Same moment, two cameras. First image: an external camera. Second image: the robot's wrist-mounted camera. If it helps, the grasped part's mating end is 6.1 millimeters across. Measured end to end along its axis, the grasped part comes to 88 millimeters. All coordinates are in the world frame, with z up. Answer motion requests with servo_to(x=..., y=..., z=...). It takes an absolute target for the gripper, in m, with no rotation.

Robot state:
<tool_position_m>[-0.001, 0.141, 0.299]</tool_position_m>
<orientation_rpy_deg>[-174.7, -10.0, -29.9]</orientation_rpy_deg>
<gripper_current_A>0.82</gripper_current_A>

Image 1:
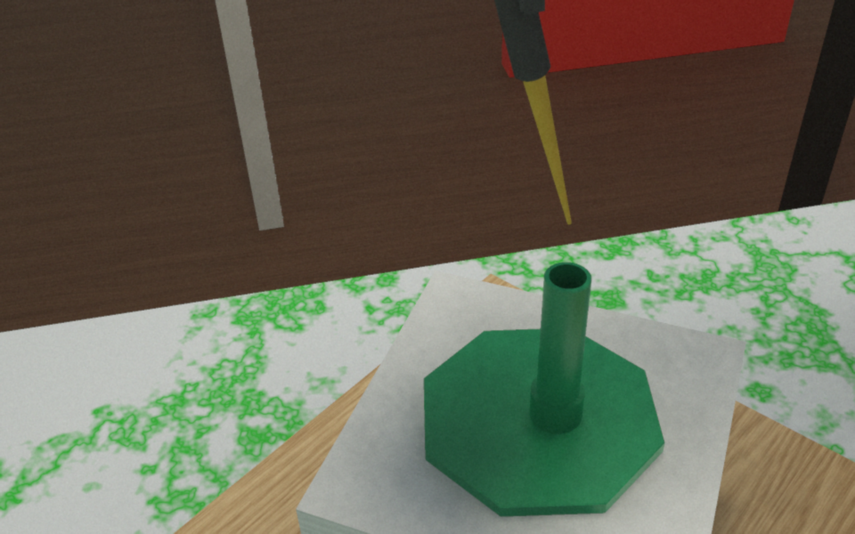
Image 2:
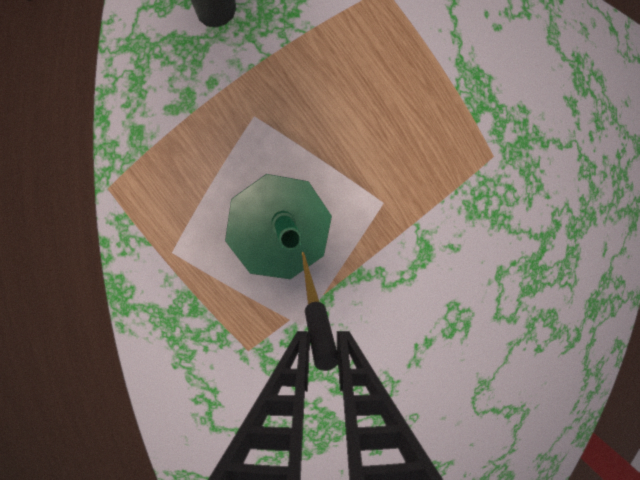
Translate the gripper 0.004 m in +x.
servo_to(x=0.003, y=0.141, z=0.299)
